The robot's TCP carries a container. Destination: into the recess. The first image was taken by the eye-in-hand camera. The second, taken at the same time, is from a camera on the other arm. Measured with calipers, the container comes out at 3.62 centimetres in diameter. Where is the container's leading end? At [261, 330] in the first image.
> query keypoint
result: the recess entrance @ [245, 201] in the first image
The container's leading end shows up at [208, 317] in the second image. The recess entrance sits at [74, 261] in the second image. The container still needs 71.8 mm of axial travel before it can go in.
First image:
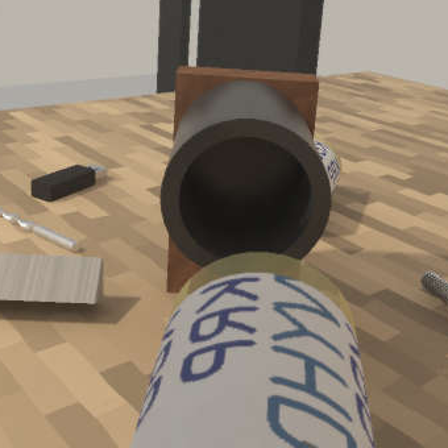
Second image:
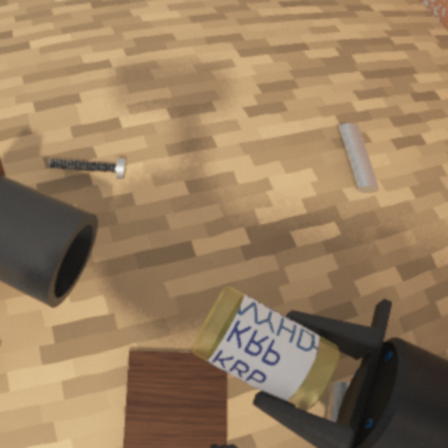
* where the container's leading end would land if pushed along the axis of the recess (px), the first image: [251, 197]
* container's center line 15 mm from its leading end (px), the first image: [258, 379]
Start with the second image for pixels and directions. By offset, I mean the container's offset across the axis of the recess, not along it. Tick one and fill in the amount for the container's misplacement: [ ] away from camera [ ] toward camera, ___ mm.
Toward camera, 1 mm
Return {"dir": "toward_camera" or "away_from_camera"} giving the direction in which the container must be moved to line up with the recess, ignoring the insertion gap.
{"dir": "away_from_camera"}
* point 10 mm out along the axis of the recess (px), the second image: [92, 269]
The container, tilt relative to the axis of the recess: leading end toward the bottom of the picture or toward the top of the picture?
up
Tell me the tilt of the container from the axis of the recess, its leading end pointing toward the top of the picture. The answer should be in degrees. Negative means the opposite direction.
5
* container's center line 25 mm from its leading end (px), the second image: [252, 342]
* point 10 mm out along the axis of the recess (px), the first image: [246, 214]
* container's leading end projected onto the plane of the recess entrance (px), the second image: [75, 257]
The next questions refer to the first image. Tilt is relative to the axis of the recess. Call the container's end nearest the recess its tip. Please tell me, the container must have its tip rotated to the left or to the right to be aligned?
To the left.
